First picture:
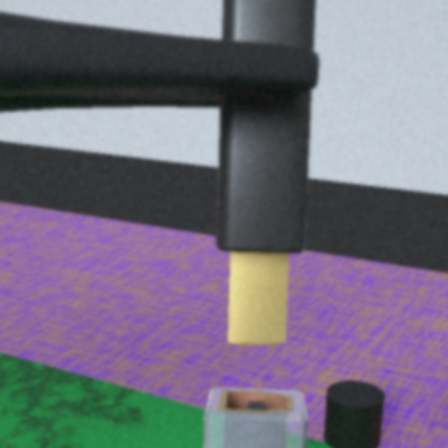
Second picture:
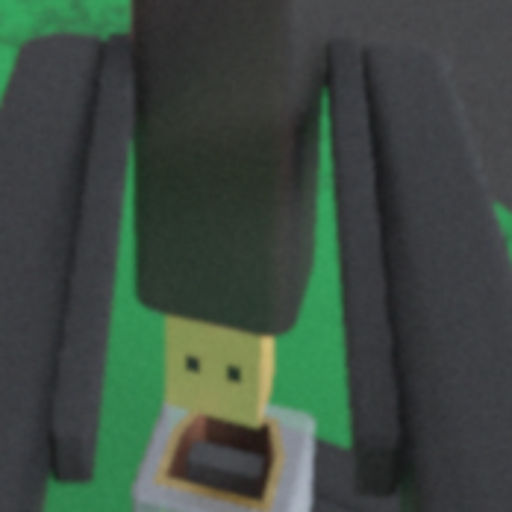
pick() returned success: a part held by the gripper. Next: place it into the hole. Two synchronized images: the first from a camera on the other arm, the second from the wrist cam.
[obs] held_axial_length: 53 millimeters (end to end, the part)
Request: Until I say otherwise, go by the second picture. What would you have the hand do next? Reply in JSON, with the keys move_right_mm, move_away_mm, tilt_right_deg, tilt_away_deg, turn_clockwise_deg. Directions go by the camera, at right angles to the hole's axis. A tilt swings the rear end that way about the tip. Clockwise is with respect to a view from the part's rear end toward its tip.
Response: {"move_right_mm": 0.3, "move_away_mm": 0.2, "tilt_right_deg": 0, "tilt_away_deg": 0, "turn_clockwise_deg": 0}
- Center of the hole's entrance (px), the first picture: [256, 401]
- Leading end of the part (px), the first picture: [257, 339]
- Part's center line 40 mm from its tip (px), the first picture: [268, 22]
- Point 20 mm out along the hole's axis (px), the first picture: [262, 251]
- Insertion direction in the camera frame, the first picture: [-0.03, 0.99, 0.17]
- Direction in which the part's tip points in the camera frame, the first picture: [-0.03, 0.99, 0.17]
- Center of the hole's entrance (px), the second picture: [225, 452]
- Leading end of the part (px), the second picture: [223, 385]
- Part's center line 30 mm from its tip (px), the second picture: [229, 104]
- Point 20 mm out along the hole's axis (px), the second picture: [229, 282]
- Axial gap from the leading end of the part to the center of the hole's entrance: 8.4 mm
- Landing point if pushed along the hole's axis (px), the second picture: [222, 453]
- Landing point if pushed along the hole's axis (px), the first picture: [254, 401]
